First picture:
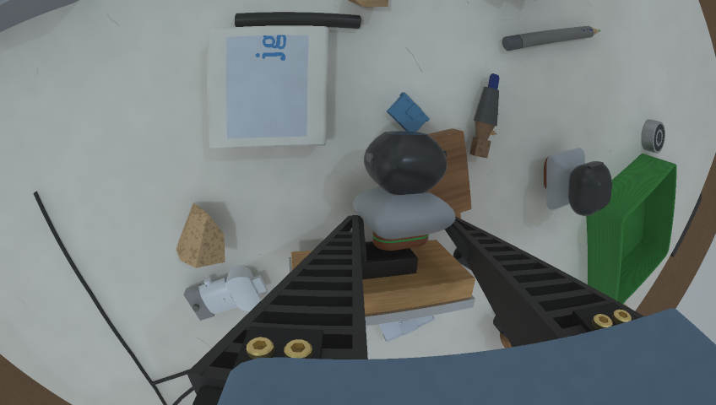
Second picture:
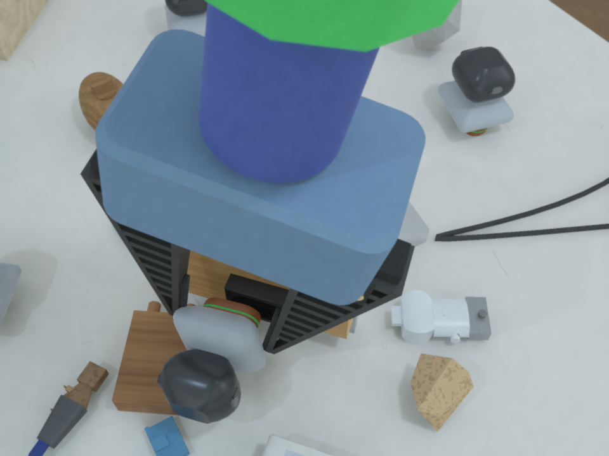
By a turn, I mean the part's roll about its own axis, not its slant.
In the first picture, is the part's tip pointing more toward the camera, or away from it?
away

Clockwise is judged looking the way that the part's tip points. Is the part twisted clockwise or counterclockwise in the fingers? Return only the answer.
counterclockwise

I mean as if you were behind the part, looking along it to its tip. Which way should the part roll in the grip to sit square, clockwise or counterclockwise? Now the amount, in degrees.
clockwise, 16 deg
